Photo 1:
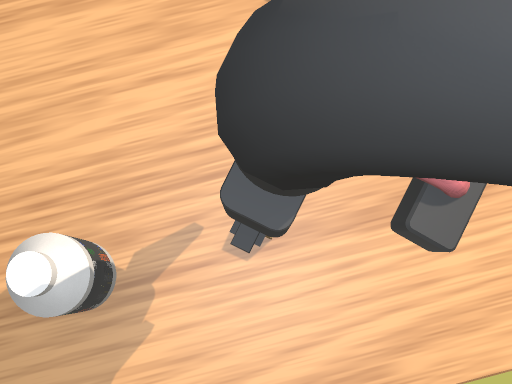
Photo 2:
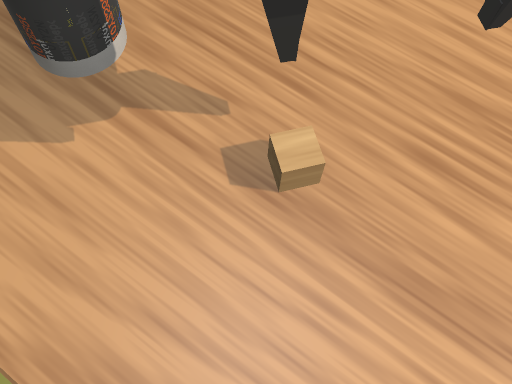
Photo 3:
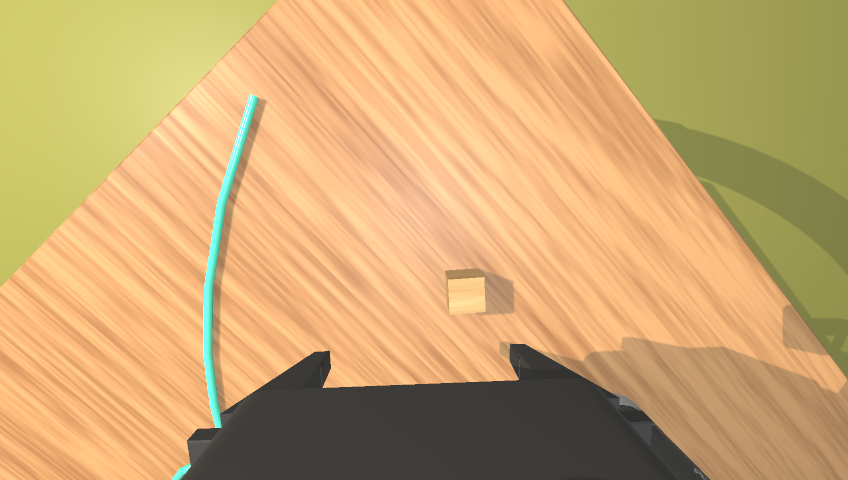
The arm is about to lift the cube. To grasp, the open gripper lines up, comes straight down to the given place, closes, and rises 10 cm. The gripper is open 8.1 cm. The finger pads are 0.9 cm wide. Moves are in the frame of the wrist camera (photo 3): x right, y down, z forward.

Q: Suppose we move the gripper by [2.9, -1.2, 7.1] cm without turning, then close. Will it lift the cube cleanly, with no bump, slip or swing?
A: No.

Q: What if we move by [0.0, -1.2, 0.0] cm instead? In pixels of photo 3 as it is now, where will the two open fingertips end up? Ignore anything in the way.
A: [330, 331] and [509, 325]

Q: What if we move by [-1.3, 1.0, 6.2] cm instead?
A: [335, 341] and [464, 336]
